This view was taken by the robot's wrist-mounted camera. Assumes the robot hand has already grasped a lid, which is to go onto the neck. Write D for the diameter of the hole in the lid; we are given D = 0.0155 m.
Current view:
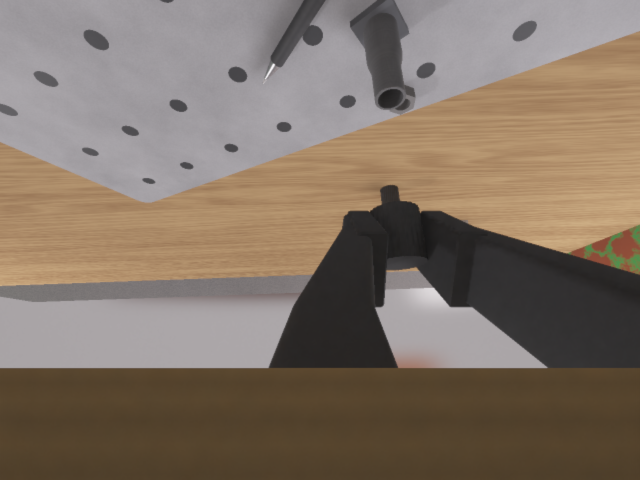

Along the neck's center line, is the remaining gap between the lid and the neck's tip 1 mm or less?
No
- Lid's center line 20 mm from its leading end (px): x=400, y=262
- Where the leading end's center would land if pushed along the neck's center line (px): x=377, y=93
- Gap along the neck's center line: 60.0 mm
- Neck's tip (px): x=390, y=99
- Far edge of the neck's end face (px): x=391, y=109
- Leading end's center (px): x=393, y=212
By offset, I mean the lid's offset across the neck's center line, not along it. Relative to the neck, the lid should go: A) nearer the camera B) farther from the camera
B
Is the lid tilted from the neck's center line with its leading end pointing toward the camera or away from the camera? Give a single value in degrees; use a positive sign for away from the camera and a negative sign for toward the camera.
0.1
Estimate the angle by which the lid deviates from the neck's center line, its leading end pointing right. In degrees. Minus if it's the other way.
-0.4
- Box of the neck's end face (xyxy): [375, 86, 406, 110]
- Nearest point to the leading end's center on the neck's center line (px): x=407, y=215
